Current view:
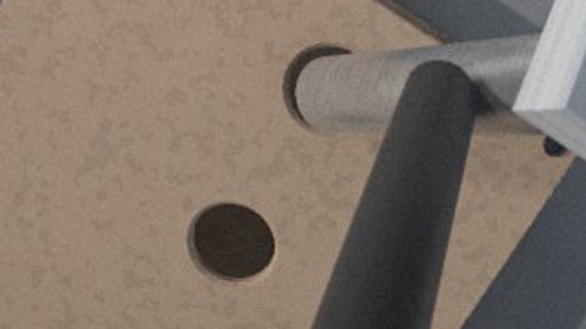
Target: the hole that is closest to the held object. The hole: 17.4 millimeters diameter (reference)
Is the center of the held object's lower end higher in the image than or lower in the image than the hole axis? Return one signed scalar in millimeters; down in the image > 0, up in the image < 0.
-0.5
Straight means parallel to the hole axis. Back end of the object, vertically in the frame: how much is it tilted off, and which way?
10°, up
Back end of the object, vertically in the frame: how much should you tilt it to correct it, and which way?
10°, down
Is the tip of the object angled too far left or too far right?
Too far left
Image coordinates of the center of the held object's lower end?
[329, 94]
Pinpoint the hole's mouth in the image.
[330, 90]
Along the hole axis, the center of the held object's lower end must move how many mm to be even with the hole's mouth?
Can't tell exactly when looking along the axis: probably 0 to 15 mm. A side view would settle it.
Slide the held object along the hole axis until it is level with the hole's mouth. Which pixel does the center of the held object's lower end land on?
[330, 87]
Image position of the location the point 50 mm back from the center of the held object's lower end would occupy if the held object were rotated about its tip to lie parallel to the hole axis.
[317, 164]
